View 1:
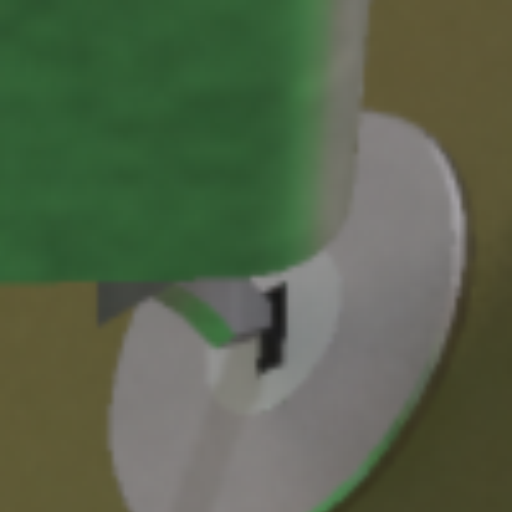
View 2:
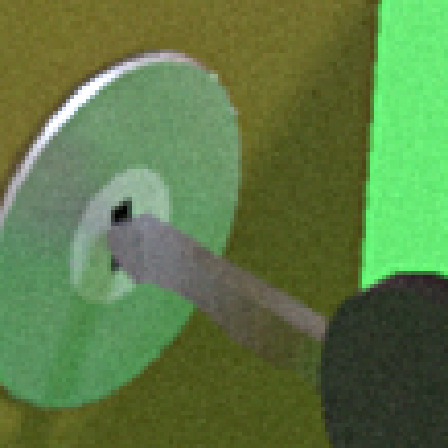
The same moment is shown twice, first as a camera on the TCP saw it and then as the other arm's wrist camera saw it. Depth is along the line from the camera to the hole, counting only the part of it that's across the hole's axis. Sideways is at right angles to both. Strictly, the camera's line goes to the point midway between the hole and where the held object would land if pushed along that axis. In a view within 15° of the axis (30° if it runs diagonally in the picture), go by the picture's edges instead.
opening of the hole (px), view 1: (272, 329)
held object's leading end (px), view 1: (260, 322)
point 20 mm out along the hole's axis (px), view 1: (43, 194)
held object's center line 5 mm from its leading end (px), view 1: (201, 293)
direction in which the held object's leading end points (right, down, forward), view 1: [0.78, 0.32, 0.53]
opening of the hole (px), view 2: (120, 235)
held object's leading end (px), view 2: (116, 232)
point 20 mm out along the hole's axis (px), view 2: (310, 334)
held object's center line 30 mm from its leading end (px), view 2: (389, 403)
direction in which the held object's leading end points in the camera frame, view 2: [-0.61, -0.32, 0.72]
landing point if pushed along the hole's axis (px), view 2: (113, 231)
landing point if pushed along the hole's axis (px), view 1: (263, 324)
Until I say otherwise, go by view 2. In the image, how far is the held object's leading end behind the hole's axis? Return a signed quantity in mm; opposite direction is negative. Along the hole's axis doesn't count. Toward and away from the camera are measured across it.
-1.2
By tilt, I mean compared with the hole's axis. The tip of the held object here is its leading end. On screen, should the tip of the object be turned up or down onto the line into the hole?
down
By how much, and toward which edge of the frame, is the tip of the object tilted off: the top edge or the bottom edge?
3.4° toward the top edge
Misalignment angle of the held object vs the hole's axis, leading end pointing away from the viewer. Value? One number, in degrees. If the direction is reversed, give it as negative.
4.0
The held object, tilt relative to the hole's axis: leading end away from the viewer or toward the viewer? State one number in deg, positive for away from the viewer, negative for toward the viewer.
4.0
